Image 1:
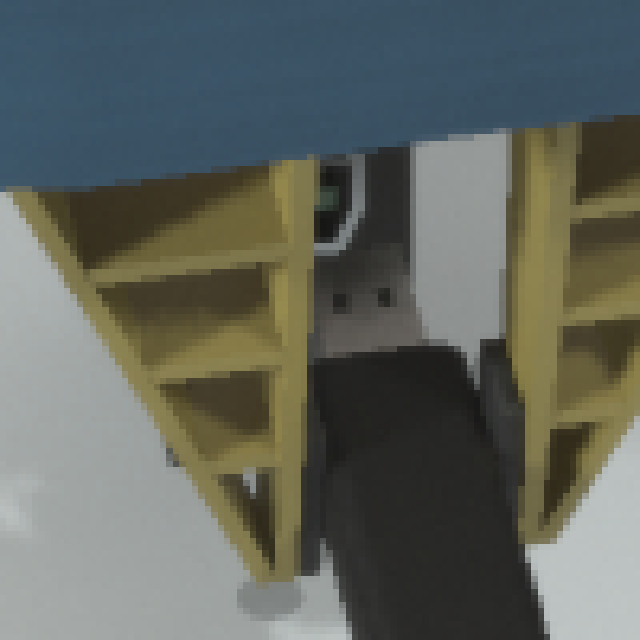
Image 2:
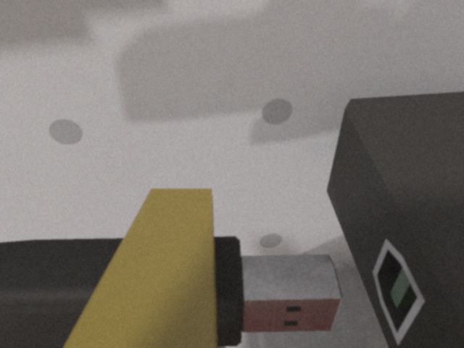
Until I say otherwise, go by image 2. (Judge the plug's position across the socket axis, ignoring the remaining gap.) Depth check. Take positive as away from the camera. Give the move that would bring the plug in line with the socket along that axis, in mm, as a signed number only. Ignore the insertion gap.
-3.1
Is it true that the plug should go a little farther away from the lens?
No
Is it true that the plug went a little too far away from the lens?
Yes
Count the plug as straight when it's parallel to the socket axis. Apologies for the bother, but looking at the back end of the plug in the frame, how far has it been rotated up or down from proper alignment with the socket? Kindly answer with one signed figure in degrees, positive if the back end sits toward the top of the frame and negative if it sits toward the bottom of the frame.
+5°
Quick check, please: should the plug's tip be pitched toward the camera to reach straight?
No
